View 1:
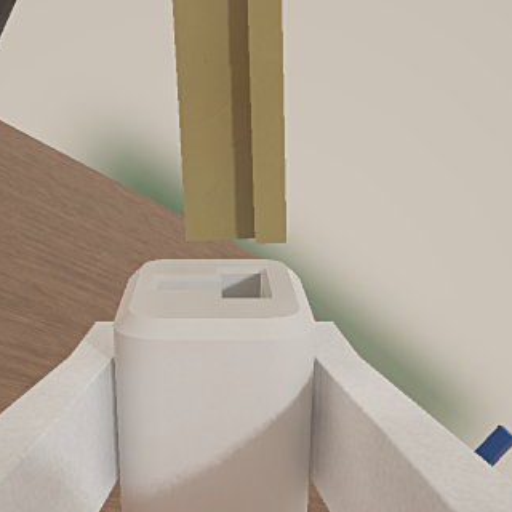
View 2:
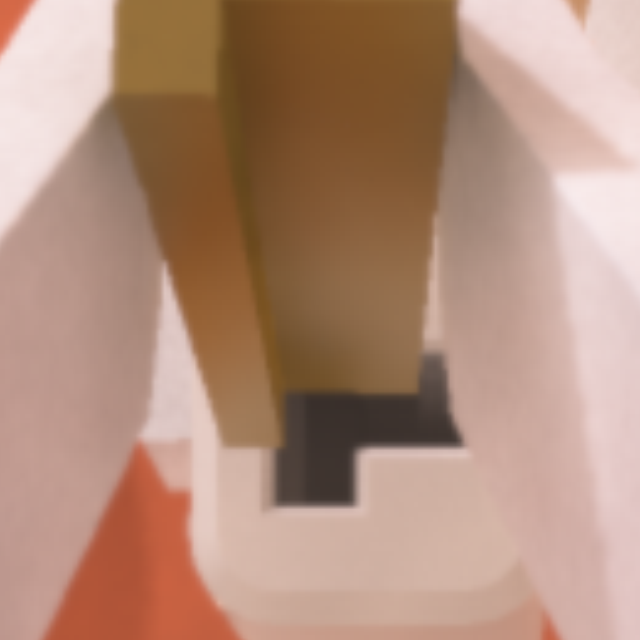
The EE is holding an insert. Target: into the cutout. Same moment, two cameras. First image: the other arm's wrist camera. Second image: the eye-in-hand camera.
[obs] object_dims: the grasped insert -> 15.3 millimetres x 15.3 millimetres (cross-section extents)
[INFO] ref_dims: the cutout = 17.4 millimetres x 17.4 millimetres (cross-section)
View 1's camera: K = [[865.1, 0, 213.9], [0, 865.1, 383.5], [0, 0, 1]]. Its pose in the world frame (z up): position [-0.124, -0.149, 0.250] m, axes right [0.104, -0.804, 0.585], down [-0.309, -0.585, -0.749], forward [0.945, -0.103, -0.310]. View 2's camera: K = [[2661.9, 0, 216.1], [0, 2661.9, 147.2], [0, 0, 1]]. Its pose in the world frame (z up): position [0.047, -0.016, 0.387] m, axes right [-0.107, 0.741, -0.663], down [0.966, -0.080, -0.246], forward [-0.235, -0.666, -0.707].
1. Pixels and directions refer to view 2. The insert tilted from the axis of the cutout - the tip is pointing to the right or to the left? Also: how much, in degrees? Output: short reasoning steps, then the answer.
Tip at (322, 354)
50 mm back along its center line: (310, 199)
If it were straight, that would be at (272, 168)
The difference has a component of 37.1 px to the right
At about 16.13 px/mm, that's 37.1 / 16.13 = 2.3 mm
Its back end leans asin(2.3 / 50) = 3° that way, so its tip points to the left
So: left, 3°
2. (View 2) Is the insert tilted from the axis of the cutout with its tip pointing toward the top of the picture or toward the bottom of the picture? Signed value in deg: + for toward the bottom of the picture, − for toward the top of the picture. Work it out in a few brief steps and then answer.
Tip at (322, 354)
50 mm back along its center line: (310, 199)
If it were straight, that would be at (272, 168)
The difference has a component of 31.2 px toward the bottom of the picture
At about 15.45 px/mm, that's 31.2 / 15.45 = 2.0 mm
Its back end leans asin(2.0 / 50) = 2° that way, so its tip points toward the top of the picture
So: -2
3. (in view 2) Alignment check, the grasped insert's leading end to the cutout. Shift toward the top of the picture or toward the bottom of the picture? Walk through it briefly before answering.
Tip at (322, 354), cutout at (378, 398)
Gap along the axis ≈ 7.9 mm
Pushed straight in, it lands at (328, 376)
Its miss has a component of 22.8 px toward the top of the picture
Scale that way ≈ 11.88 px/mm
Offset = 22.8 / 11.88 = 1.9 mm
So: down
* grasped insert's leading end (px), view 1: (235, 235)
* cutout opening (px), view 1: (209, 281)
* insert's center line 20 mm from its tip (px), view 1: (230, 101)
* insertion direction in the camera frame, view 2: [0.10, 0.30, 0.95]
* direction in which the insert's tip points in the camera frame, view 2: [0.05, 0.27, 0.96]
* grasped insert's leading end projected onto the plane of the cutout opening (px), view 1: (235, 284)
